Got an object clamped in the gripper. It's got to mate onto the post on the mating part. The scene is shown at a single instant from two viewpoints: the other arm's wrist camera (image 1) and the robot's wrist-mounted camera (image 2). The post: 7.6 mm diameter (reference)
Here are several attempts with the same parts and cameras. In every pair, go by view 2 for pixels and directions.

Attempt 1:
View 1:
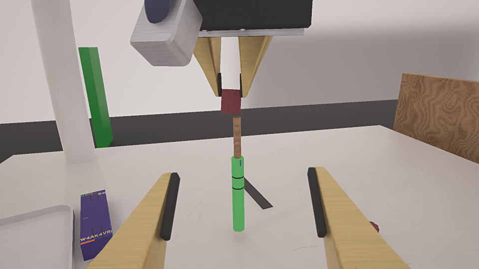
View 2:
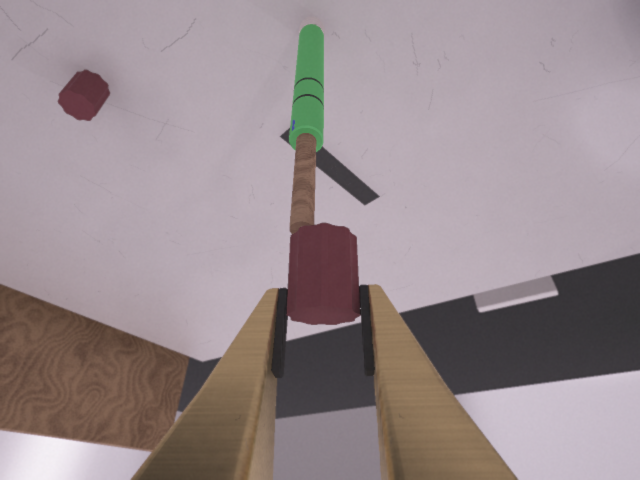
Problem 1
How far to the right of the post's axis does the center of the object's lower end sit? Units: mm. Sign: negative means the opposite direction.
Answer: +6.6
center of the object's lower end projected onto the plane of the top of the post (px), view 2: (323, 229)
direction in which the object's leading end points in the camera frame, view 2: [0.01, -0.89, 0.45]

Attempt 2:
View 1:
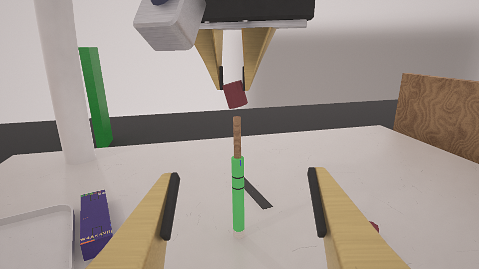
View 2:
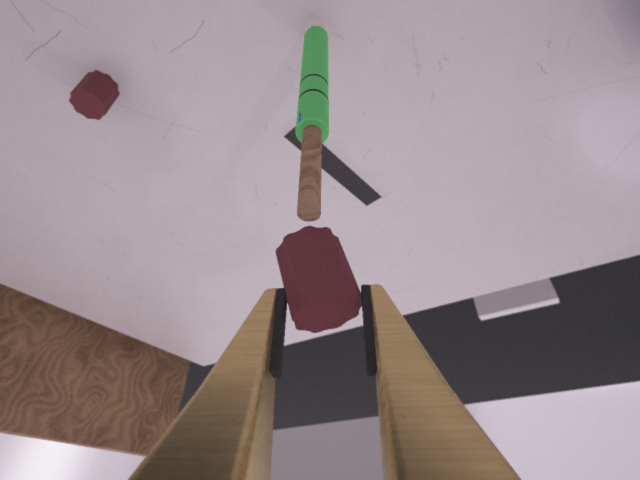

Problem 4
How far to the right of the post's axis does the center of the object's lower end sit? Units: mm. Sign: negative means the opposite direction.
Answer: 0.0
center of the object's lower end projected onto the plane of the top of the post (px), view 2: (308, 222)
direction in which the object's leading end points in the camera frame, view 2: [-0.26, -0.73, 0.64]
